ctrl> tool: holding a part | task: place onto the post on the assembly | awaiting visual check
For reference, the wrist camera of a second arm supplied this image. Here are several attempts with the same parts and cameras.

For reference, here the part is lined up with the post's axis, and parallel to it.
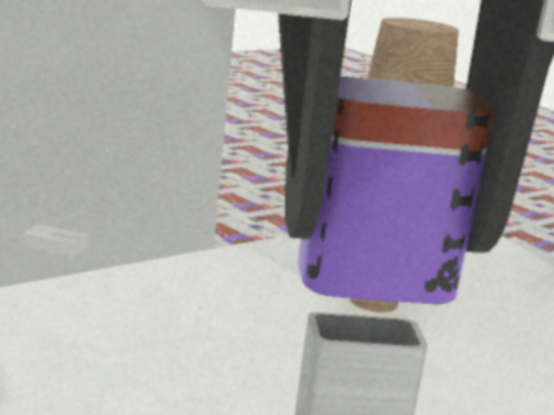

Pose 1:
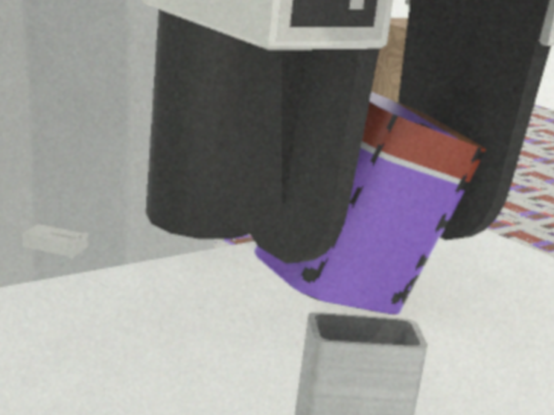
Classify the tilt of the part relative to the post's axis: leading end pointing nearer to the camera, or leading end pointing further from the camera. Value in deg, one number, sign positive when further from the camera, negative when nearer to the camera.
-7

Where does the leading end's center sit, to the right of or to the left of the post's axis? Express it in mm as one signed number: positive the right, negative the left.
-6.8

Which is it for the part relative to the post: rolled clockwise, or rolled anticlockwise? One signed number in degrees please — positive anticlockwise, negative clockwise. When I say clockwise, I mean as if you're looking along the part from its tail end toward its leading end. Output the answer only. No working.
31

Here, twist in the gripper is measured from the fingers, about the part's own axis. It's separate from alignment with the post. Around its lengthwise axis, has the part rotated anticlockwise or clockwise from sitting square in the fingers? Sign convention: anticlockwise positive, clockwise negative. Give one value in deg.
-1

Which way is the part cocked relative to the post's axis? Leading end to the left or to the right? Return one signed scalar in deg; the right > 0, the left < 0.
-17

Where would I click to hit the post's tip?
(366,329)

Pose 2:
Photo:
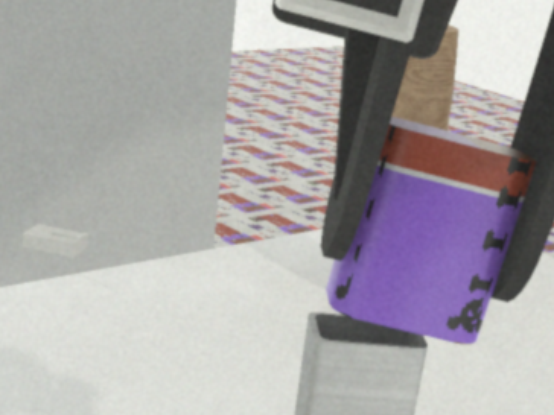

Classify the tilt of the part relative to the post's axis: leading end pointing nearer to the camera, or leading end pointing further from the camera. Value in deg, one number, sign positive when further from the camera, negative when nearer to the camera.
-8

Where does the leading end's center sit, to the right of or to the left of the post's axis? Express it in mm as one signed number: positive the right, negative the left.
4.3

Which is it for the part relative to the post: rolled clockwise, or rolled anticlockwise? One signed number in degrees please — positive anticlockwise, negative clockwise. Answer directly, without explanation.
-5

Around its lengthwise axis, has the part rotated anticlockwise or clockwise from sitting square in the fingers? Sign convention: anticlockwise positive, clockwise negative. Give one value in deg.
0

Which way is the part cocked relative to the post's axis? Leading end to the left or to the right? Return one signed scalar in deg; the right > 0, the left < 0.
-7

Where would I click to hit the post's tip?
(366,329)

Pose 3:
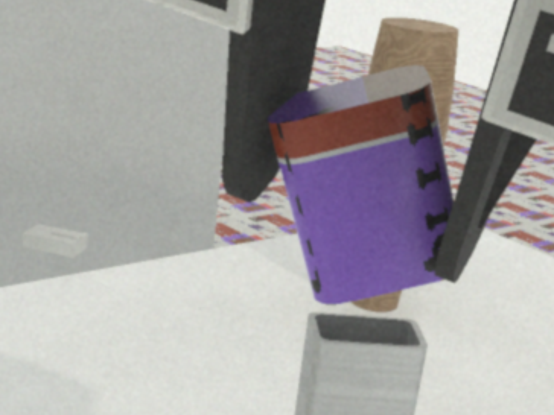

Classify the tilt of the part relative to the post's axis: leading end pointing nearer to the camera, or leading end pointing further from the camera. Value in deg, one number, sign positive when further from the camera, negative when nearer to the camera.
4

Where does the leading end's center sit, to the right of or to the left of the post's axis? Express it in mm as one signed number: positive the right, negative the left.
1.6

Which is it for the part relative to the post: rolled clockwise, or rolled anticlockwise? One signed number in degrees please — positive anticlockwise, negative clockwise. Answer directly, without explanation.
-6

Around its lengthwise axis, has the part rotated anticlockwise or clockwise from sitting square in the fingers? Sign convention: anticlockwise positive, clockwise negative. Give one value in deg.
23

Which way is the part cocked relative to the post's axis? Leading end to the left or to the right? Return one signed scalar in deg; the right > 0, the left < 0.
20

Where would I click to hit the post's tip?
(366,329)

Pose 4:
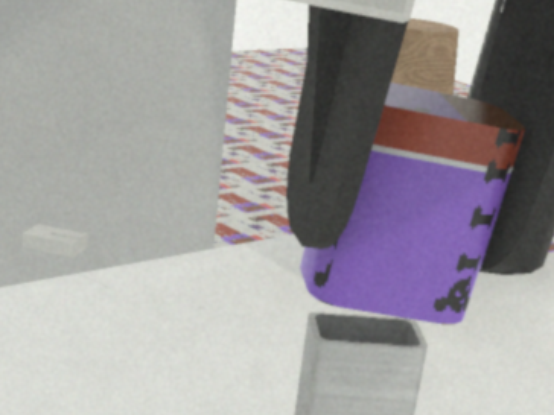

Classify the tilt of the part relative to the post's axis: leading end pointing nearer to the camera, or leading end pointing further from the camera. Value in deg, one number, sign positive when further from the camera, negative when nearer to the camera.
-1

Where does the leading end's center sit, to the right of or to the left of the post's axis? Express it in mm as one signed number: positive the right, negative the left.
1.0

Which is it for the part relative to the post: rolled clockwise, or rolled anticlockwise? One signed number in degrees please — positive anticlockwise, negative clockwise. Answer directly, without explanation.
1

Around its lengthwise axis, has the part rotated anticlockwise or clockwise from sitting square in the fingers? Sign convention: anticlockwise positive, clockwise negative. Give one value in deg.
-8

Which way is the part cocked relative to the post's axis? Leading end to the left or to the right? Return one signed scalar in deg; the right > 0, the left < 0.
-6

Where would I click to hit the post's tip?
(366,329)

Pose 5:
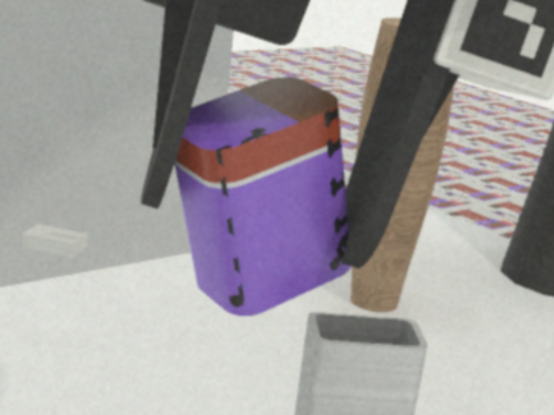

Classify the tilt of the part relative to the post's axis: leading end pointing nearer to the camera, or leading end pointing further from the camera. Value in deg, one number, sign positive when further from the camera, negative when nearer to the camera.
12

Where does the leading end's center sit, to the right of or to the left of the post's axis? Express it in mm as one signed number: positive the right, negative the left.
-15.0

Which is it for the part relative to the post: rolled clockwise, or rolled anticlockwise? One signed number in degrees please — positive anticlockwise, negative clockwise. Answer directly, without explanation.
29

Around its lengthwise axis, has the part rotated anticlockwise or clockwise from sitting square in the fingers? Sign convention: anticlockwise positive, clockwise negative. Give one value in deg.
33

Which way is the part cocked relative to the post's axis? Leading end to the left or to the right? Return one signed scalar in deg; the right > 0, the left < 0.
12

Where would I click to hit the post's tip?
(366,329)

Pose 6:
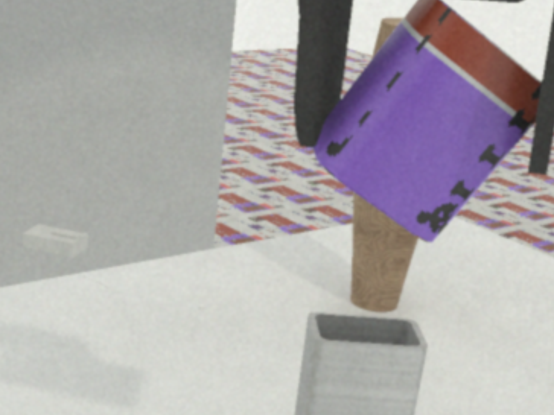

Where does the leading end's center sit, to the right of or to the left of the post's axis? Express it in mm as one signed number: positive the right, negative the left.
-2.7

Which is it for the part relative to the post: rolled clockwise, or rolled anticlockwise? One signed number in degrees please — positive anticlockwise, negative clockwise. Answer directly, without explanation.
-1

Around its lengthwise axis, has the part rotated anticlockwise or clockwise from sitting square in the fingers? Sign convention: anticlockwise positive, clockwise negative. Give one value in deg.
21

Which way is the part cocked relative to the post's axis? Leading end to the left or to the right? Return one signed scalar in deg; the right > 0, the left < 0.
-30

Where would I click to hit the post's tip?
(366,329)

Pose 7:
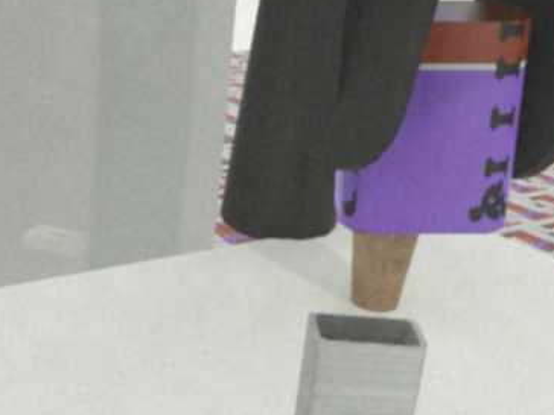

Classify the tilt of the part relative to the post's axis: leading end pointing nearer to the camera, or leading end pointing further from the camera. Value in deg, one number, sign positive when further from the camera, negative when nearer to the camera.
2

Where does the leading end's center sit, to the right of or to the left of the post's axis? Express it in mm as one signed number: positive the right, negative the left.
4.3

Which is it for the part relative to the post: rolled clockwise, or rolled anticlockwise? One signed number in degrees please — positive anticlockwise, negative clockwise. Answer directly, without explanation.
-2

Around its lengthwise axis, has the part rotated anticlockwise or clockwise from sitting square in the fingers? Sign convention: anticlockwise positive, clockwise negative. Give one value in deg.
-27

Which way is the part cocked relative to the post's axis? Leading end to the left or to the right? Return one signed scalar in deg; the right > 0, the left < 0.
5

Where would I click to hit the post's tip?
(366,329)
